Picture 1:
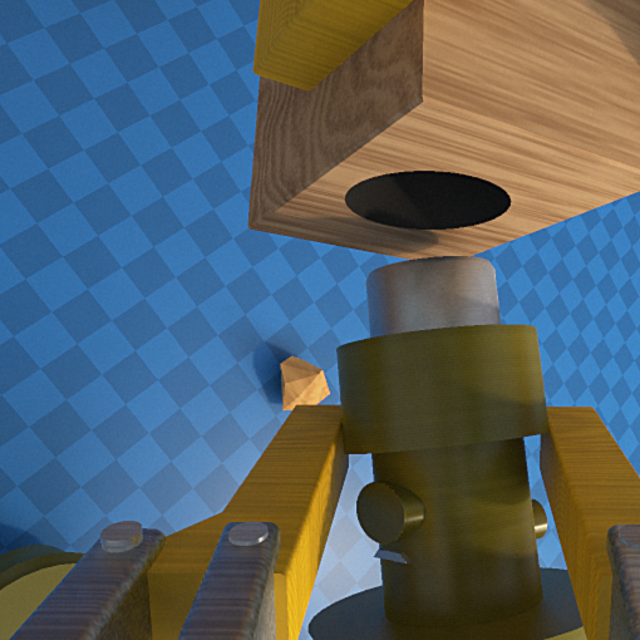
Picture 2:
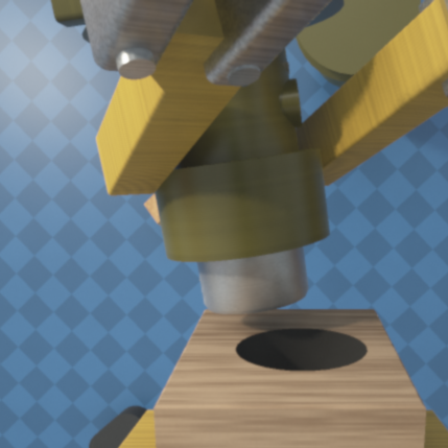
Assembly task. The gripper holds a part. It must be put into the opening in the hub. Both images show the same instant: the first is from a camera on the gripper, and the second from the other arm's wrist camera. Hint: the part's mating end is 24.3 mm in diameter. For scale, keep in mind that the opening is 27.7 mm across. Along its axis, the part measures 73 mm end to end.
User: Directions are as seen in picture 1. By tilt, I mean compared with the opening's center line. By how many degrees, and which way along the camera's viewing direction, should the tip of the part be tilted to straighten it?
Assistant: 4° away from the camera
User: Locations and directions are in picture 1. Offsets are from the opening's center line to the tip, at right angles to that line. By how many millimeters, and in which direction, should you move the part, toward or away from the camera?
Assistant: 17.7 mm toward the camera
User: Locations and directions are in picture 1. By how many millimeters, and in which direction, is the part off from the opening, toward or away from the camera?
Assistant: 17.7 mm away from the camera
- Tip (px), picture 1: [429, 270]
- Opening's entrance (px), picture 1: [428, 203]
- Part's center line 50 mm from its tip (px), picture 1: [458, 547]
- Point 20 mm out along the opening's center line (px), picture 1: [426, 321]
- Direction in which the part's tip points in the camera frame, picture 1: [-0.10, -0.98, 0.18]
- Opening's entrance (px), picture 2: [301, 347]
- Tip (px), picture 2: [257, 299]
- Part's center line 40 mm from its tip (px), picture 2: [230, 120]
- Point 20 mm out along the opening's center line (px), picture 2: [301, 253]
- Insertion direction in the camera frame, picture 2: [0.00, 0.97, 0.25]
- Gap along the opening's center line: 6.7 mm
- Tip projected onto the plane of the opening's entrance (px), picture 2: [257, 327]
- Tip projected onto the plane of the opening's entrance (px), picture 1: [430, 236]
